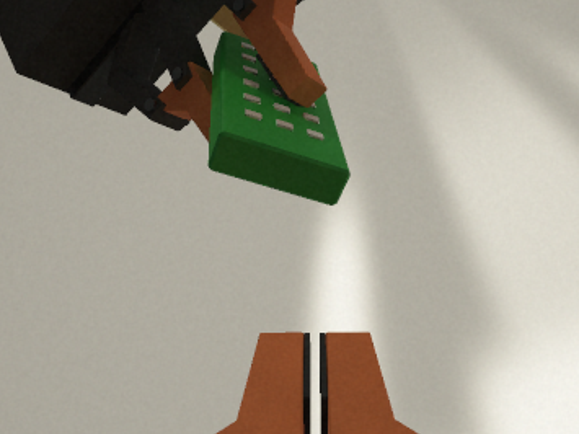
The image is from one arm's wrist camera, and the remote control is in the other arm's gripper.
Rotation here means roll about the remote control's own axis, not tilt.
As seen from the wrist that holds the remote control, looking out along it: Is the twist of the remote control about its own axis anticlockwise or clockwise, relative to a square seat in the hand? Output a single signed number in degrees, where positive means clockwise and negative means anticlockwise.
22.9
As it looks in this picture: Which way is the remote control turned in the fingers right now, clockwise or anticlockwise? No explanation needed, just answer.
Anticlockwise
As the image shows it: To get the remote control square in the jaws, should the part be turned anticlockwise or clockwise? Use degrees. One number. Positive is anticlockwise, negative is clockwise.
-22.9
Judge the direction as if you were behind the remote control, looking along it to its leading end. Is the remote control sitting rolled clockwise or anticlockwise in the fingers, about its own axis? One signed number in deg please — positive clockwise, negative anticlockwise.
22.9
